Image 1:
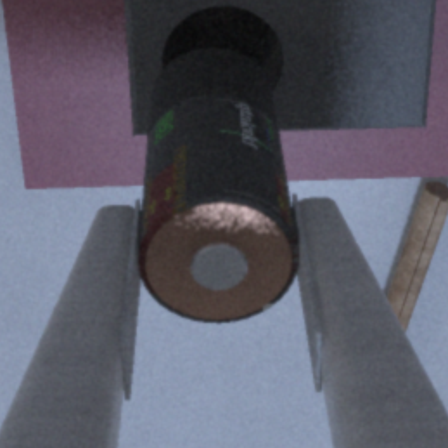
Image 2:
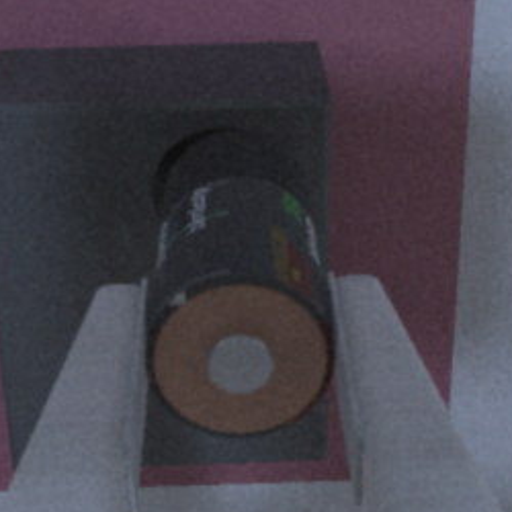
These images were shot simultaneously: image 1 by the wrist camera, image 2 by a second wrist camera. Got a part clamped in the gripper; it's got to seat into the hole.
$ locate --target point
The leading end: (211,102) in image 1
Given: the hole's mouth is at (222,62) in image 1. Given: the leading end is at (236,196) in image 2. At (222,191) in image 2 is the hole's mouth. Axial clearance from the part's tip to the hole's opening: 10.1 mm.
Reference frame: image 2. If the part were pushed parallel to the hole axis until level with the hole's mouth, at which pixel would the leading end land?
(235,171)
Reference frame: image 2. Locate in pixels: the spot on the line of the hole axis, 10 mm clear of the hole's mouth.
(222,217)
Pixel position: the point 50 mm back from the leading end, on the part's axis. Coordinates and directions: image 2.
(240,361)
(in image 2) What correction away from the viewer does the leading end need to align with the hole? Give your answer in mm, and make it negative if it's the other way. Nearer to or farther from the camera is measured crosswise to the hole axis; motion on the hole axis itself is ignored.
4.3
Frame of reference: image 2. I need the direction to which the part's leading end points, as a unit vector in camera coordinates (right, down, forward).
[-0.02, -0.32, 0.95]
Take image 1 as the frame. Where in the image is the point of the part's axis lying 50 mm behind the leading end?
(218,263)
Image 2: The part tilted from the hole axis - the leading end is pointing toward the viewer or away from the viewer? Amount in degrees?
away, 2°
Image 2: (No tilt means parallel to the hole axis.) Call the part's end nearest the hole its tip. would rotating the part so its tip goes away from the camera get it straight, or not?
no
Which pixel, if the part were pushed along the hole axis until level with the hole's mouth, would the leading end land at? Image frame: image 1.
(210,80)
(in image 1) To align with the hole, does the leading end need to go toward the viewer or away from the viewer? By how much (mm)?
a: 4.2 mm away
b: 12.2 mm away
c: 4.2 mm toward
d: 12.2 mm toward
c
